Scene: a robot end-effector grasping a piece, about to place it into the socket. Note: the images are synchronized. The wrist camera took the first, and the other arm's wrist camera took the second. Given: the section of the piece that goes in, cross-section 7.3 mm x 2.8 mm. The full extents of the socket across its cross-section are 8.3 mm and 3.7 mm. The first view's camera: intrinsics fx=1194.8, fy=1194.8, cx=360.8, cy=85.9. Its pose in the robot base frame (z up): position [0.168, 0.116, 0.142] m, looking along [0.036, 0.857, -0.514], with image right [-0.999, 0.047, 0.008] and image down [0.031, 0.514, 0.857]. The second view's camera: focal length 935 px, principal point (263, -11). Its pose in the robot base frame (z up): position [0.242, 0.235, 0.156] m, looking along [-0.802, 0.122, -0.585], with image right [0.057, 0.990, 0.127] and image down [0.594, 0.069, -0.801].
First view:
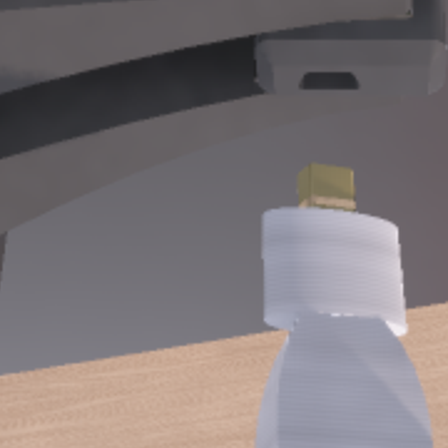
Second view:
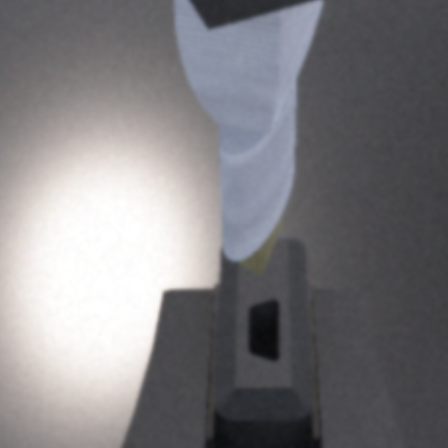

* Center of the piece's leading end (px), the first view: (328, 171)
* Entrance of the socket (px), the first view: (329, 81)
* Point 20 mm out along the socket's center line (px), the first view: (327, 209)
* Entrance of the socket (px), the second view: (263, 329)
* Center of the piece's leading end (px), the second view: (259, 248)
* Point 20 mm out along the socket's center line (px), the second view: (264, 215)
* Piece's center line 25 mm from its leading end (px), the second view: (259, 64)
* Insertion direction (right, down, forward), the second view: [0.00, 0.81, 0.59]
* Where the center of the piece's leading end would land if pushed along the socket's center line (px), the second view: (260, 329)
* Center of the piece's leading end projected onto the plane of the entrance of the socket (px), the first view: (329, 79)
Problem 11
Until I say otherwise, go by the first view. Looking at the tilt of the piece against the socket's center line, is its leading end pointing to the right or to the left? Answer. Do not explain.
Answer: Left
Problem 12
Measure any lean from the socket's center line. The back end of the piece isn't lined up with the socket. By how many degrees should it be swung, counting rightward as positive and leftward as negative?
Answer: -3°
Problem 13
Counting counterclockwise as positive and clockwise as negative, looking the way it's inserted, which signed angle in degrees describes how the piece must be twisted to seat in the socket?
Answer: 18°
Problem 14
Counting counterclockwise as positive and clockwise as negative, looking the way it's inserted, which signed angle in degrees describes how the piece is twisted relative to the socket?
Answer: -18°
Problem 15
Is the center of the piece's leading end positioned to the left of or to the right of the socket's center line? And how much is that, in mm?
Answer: 0.0 mm
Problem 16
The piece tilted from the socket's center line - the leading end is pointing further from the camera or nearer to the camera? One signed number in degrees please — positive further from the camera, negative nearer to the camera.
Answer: 0
